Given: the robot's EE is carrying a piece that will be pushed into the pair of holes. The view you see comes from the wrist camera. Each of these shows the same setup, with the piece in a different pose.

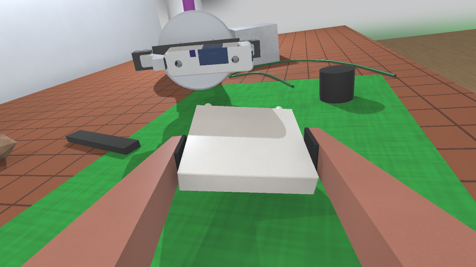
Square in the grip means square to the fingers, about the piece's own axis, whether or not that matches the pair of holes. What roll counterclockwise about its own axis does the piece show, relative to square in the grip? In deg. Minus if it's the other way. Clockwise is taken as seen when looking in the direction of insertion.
-7

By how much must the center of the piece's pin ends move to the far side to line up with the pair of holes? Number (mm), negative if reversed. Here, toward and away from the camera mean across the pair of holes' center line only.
-9.7

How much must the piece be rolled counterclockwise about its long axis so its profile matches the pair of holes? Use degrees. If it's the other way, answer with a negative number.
7

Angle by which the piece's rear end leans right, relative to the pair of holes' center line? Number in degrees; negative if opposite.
0

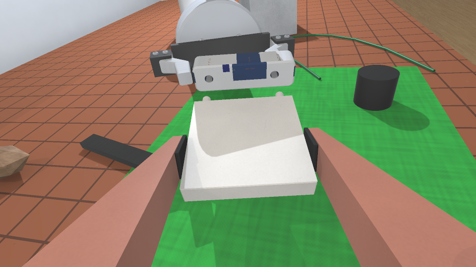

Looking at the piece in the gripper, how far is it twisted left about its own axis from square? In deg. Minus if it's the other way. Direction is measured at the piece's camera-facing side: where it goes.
0

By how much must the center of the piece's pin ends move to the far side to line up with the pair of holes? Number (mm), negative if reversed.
0.0

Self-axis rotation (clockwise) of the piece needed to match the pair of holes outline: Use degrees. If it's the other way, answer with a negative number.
0

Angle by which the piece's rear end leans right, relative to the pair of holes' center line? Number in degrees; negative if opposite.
0

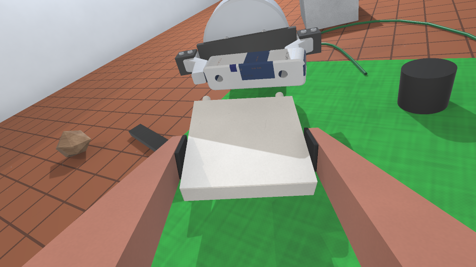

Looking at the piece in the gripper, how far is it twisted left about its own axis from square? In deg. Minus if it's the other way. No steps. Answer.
-1

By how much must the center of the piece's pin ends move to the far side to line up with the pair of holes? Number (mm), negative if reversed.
0.0

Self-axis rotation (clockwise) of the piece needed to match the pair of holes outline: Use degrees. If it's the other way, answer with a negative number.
-10

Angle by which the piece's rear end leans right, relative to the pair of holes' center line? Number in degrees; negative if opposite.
13

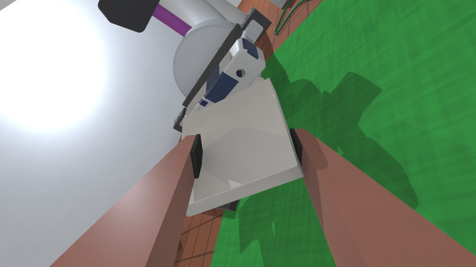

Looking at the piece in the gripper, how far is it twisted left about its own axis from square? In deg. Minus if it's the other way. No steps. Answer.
23

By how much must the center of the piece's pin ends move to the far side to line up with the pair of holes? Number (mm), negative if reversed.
7.7

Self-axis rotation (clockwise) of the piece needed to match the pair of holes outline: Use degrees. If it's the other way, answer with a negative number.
-27

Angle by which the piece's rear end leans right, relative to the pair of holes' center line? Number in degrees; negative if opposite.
3

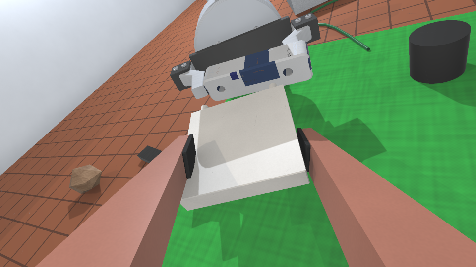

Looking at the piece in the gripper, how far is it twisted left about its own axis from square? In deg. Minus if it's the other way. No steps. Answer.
17

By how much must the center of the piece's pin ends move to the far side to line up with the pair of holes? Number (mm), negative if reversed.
-4.2

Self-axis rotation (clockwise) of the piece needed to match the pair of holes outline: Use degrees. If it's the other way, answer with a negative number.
-1

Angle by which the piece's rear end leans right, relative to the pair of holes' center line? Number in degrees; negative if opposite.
6

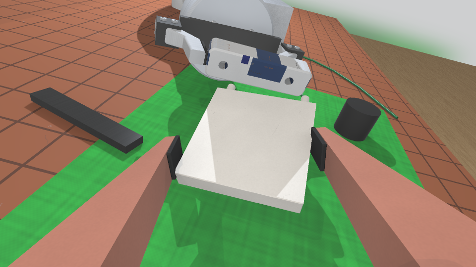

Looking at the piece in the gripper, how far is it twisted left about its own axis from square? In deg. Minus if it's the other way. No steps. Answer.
-2

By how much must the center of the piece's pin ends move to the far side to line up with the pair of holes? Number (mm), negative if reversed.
-3.3

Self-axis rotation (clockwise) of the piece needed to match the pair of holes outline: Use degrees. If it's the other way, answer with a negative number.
17

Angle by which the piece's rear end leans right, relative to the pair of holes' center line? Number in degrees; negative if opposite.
-18

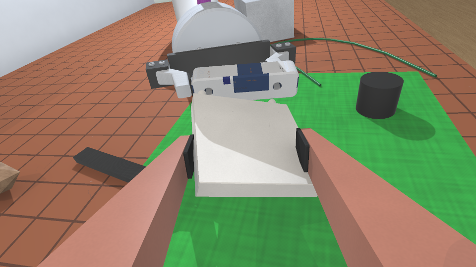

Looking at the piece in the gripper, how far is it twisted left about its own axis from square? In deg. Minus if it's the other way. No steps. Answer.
-18

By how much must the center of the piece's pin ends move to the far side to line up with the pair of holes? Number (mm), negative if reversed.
1.5

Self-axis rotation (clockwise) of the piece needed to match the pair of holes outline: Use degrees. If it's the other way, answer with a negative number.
-18

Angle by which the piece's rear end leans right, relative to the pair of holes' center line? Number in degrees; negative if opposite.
7

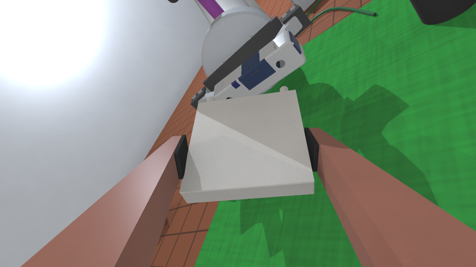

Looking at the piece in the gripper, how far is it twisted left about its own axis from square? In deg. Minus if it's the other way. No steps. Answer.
8

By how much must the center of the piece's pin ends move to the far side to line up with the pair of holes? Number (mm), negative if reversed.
5.8

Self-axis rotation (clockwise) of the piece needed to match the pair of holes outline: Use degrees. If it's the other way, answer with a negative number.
-31

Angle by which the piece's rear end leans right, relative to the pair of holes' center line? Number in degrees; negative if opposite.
0
